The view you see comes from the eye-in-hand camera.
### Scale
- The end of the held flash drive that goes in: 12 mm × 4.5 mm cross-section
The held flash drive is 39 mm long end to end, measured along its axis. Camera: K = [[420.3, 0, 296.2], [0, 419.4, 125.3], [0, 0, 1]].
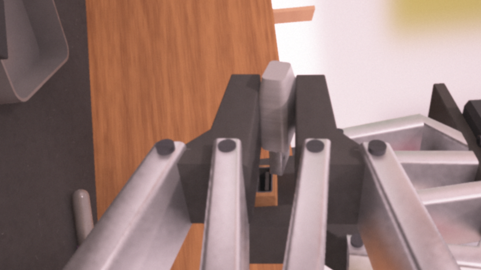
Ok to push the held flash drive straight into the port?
No. Turn the held flash drive 14° counterclockwise, as seen from its rear end. Shift the held flash drive 5.9 mm left and 0.9 mm to the far side. Then slide it straight in.
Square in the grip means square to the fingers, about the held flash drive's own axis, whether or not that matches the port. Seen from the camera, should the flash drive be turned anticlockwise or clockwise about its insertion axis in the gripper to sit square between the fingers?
Anticlockwise
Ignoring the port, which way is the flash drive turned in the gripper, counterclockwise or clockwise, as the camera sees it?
It's turned clockwise in the gripper.
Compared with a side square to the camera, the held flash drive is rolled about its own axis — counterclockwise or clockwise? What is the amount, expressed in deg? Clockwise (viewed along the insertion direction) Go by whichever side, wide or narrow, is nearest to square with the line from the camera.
Clockwise, 16°
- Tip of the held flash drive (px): (280,163)
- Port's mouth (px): (264,179)
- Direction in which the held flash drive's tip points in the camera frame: [0.00, 0.79, 0.61]
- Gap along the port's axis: 8.3 mm
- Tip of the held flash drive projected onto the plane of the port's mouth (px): (280,180)
